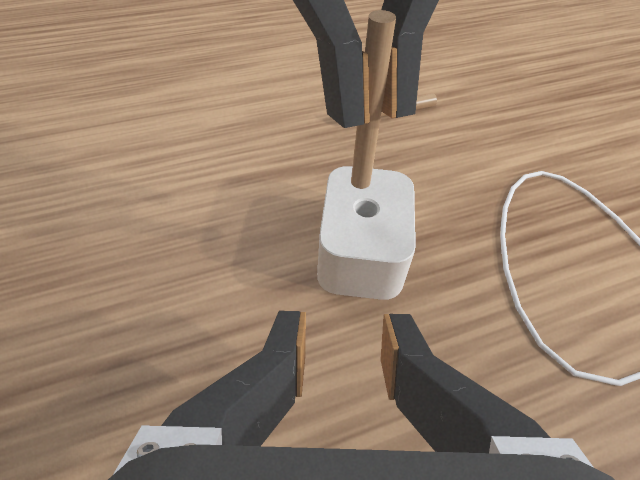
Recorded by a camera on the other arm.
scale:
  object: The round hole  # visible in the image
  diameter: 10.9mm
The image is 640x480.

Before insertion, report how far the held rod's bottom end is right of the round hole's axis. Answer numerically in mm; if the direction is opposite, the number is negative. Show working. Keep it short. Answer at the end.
Tip at (360, 181), round hole at (366, 207)
Gap along the axis ≈ 19.6 mm
Pushed straight in, it lands at (356, 212)
Its miss has a component of 9.6 px left
Scale that way ≈ 2.12 px/mm
Offset = 9.6 / 2.12 = 4.5 mm
=> -4.5
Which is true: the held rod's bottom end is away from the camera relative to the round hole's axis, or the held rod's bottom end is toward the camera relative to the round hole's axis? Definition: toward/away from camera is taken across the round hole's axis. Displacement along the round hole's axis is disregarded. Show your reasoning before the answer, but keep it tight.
Tip at (360, 181), round hole at (366, 207)
Gap along the axis ≈ 19.6 mm
Pushed straight in, it lands at (356, 212)
Its miss has a component of 6.0 px toward the camera
Scale that way ≈ 1.55 px/mm
Offset = 6.0 / 1.55 = 3.9 mm
=> toward
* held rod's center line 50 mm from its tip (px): (374, 78)
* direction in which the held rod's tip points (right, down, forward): [-0.03, 0.63, 0.78]
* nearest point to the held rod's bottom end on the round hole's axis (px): (371, 177)
